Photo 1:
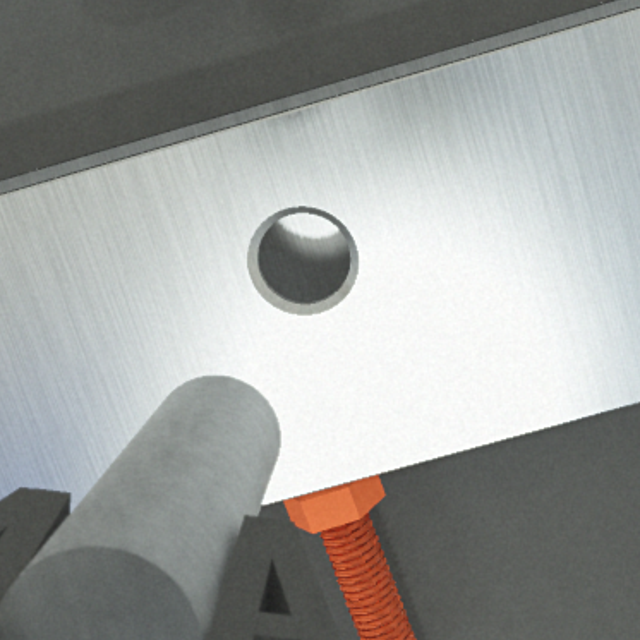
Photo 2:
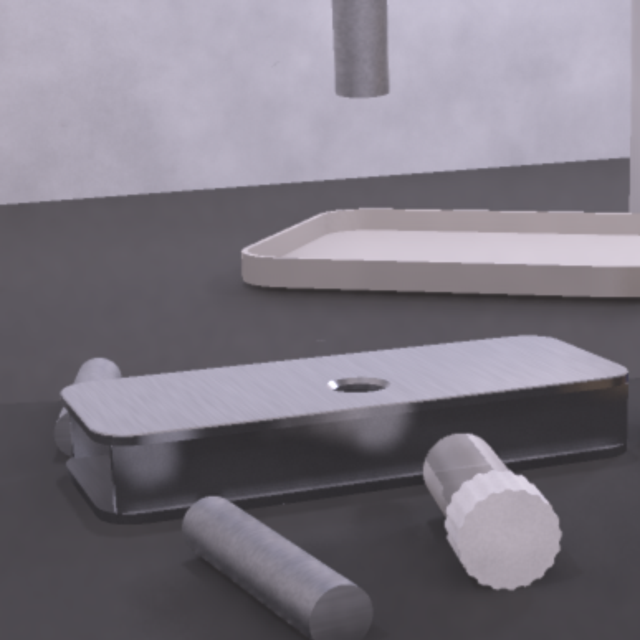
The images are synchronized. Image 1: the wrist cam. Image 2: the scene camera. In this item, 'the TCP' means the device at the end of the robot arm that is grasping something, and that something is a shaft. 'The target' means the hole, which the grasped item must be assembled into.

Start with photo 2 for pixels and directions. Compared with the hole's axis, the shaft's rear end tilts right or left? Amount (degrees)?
0°

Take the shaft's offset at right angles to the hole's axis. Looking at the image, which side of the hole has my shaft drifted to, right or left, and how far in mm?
Right, 3.1 mm

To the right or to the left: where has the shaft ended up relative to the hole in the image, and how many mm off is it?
To the right, 3.1 mm

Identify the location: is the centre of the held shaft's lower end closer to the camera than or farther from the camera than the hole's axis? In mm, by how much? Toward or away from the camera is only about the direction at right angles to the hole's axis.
1.2 mm farther

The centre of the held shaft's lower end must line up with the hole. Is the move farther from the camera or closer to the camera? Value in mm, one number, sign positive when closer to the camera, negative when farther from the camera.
1.2

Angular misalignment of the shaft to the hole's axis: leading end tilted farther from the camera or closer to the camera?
Farther

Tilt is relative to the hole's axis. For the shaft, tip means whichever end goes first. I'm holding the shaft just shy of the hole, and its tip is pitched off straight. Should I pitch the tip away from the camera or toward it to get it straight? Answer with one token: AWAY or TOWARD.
TOWARD
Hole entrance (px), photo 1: [303, 261]
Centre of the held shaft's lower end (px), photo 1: [216, 438]
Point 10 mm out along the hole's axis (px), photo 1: [298, 276]
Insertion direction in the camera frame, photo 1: [-0.01, -0.30, 0.95]
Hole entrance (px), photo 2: [358, 384]
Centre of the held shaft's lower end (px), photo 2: [362, 92]
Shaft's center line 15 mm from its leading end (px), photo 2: [360, 36]
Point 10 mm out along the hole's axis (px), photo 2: [357, 350]
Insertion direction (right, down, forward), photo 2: [0.02, 0.96, 0.27]
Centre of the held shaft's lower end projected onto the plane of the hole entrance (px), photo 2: [369, 383]
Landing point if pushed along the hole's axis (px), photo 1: [283, 267]

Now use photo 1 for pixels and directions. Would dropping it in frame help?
No
